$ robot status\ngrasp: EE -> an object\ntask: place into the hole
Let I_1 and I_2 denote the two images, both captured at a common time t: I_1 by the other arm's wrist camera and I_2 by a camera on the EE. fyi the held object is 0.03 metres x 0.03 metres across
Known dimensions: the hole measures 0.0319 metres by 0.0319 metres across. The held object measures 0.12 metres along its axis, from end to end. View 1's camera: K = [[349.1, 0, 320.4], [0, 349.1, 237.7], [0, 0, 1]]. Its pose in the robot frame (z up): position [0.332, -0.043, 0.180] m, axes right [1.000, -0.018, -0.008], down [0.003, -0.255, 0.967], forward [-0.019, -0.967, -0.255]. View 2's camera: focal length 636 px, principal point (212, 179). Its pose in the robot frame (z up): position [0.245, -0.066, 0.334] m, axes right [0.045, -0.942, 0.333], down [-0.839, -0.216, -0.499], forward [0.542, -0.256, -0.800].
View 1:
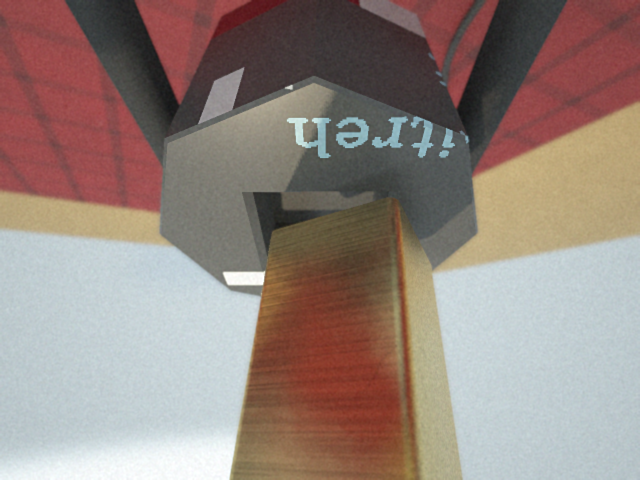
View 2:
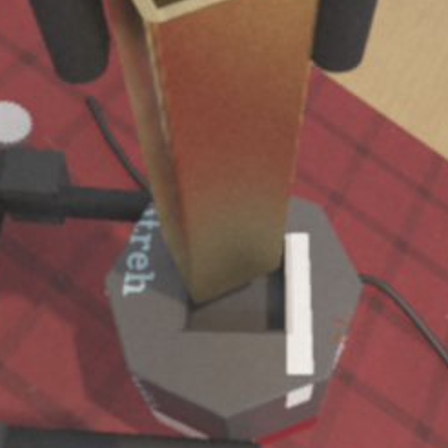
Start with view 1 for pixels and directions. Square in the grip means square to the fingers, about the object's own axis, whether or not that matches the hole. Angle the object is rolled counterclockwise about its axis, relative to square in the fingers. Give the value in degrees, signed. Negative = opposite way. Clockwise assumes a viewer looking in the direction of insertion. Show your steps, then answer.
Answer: Across its tip, its midline runs from (301, 264) to (417, 237)
Square in the fingers, that would run from (293, 251) to (419, 251)
So it's rolled about 23° counterclockwise
Final answer: 23

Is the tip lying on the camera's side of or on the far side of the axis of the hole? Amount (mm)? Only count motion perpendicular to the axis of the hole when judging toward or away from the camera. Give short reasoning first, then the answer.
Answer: View 1: tip at (355, 251), hole at (321, 240)
View 2: tip at (219, 245), hole at (236, 279)
Let g be the gap along the axis, d the offset away from view 1's camera, and s the offset to the right in view 1
s ≈ 8.4 mm
In view 1 it looks 2.8 mm out along the axis: 0.79 g + 0.61 d - 0.04 s = 2.8
In view 2 it looks -4.6 mm across the axis (right is positive): 1.0 d + 0.07 s = -4.6
Solving: g = 8.0 mm, d = -5.2 mm
Final answer: camera's side, 5.2 mm

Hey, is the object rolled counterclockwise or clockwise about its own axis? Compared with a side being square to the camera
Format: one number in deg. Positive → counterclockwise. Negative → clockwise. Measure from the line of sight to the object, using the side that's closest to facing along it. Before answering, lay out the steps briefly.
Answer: Across its tip, its midline runs from (301, 264) to (417, 237)
Square to the camera, that would run from (293, 251) to (419, 252)
So it's rolled about 23° counterclockwise
Final answer: 23

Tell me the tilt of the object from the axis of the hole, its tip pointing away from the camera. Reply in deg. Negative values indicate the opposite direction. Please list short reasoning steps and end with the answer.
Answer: Tip at (355, 251)
30 mm back along its center line: (354, 383)
If it were straight, that would be at (364, 381)
The difference has a component of 1.7 px away from the camera
At about 1.57 px/mm, that's 1.7 / 1.57 = 1.1 mm
Its back end leans asin(1.1 / 30) = 2° that way, so its tip points towards the camera
Final answer: -2

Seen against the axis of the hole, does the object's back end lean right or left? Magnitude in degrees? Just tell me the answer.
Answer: left, 3°

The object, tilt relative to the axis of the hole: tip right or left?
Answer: right

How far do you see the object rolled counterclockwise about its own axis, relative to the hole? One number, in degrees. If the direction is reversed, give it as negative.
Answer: 27
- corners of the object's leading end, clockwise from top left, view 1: (267, 231), (396, 194), (433, 269), (327, 289)
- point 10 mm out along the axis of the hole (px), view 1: (321, 271)
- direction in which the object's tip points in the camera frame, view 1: [0.06, -0.81, 0.59]
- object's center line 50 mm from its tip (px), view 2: (214, 164)
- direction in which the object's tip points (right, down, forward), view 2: [0.03, 0.50, 0.86]
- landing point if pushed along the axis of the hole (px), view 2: (220, 256)
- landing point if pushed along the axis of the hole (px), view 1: (353, 226)

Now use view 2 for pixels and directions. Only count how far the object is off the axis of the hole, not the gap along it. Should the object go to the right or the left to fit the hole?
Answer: It should go to the right.

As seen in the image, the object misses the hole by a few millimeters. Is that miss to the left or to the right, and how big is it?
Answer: To the left, 4.4 mm

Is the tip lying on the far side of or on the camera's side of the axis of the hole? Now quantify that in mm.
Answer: far side, 8.9 mm
